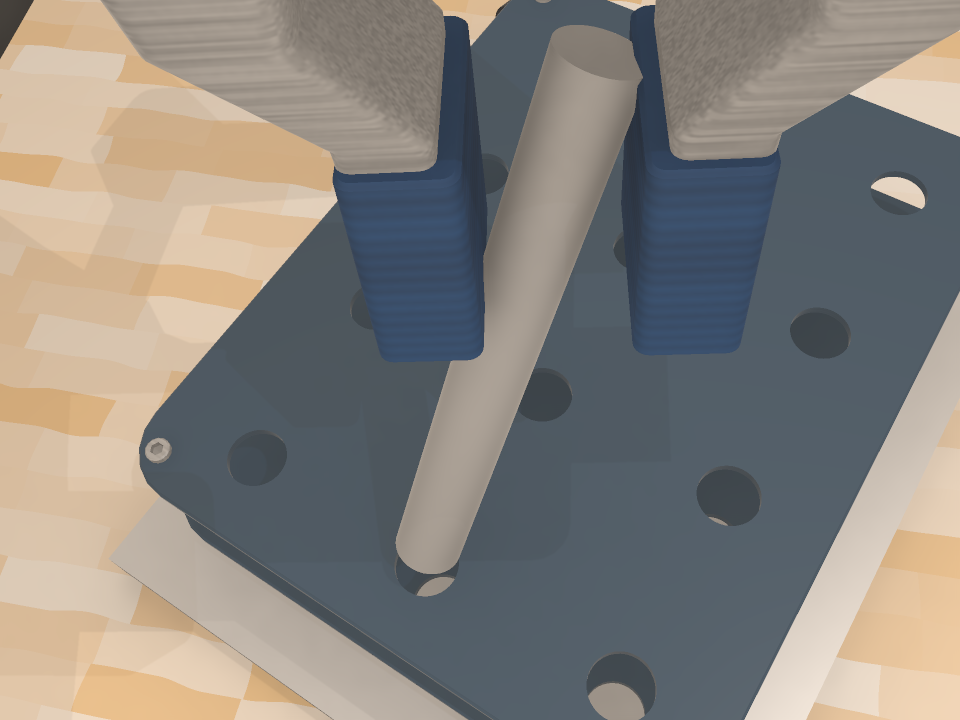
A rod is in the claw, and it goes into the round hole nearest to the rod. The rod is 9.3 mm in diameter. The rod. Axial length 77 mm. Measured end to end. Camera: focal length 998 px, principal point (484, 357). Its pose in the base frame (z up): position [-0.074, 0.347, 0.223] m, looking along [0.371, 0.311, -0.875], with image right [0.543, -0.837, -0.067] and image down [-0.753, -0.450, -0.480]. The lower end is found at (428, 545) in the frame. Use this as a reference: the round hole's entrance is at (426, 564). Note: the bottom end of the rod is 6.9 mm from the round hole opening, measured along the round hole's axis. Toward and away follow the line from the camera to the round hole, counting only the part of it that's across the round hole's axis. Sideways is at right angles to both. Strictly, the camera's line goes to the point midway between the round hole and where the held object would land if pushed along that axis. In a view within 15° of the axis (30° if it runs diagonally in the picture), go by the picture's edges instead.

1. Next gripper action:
Tilt the rod's top 22 deg left and 9 deg closer to the camera, pivoting on its lower end. Move the rod 1.2 mm left. Then guide it straight in.
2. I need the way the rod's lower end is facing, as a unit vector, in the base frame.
[-0.40, 0.10, -0.91]
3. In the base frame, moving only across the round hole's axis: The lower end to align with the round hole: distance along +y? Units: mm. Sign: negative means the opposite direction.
0.6
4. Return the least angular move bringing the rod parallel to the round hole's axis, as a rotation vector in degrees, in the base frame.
[-6, -24, 0]
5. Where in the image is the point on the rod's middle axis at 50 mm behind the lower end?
(521, 279)
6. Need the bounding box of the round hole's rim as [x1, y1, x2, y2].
[394, 533, 458, 596]
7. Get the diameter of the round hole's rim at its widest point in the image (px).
65 px
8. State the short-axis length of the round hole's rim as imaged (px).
62 px
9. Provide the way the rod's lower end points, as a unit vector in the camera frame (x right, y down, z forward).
[-0.24, 0.69, 0.68]
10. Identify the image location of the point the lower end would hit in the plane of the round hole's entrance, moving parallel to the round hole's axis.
(433, 560)
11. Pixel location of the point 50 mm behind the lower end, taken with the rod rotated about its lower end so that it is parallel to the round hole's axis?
(367, 382)
